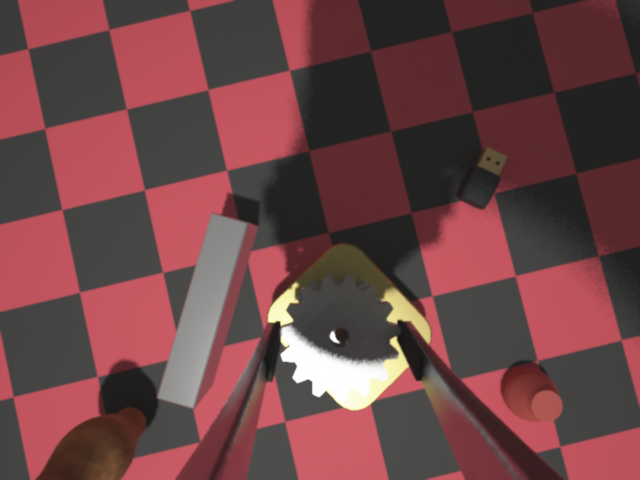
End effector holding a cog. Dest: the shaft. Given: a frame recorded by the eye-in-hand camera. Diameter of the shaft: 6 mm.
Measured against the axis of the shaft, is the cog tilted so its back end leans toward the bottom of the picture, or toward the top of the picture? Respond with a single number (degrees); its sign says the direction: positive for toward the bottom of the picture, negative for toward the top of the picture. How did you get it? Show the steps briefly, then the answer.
Leading end at x=338, y=333
10 mm back along its center line: x=340, y=339
If it were straight, that would be at x=340, y=339
The difference has a component of 0.6 px toward the top of the picture
At about 2.8 px/mm, that's 0.6 / 2.8 = 0.2 mm
Its back end leans asin(0.2 / 10) = 1° that way, so its leading end points toward the bottom of the picture
=> -1
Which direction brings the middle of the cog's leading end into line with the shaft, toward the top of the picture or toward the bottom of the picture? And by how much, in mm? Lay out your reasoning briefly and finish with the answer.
Leading end at x=338, y=333, shaft at x=342, y=334
Gap along the axis ≈ 2.6 mm
Pushed straight on, it lands at x=338, y=331
Its miss has a component of 3.3 px toward the top of the picture
Scale that way ≈ 2.54 px/mm
Offset = 3.3 / 2.54 = 1.3 mm
=> down, 1.3 mm
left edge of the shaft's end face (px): x=334, y=334
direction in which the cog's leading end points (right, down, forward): [0.00, 0.06, 1.00]
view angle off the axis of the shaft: 14°
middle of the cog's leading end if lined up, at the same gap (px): x=342, y=336
